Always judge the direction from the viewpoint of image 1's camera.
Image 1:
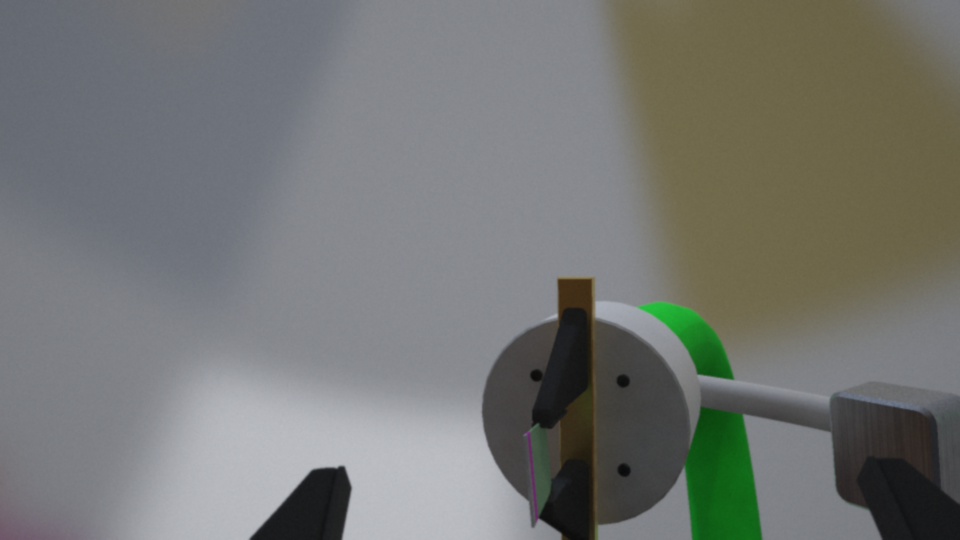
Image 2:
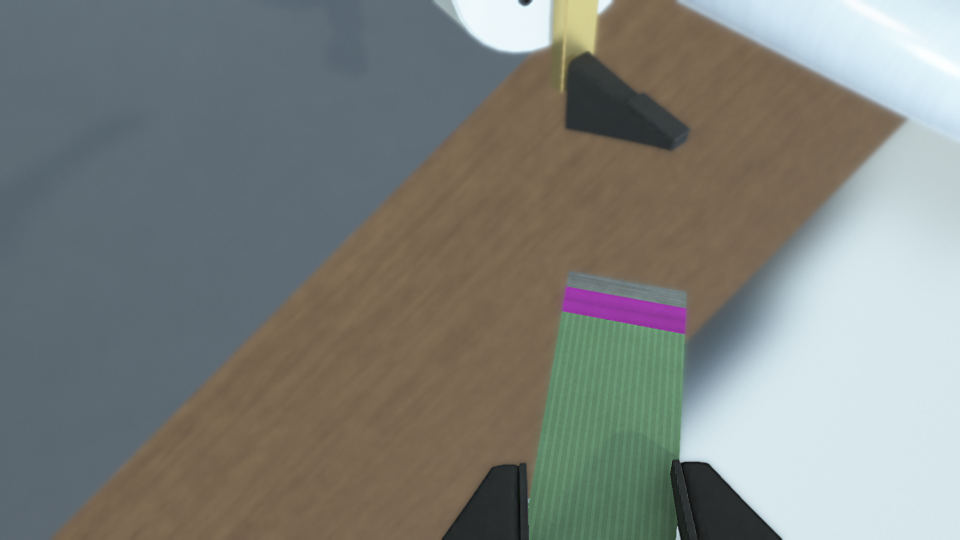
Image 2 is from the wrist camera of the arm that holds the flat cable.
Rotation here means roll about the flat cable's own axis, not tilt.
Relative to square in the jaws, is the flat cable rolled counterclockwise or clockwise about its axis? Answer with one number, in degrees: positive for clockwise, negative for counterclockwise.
-6

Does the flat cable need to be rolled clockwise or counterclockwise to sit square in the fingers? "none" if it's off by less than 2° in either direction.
clockwise

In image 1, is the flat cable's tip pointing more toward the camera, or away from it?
toward
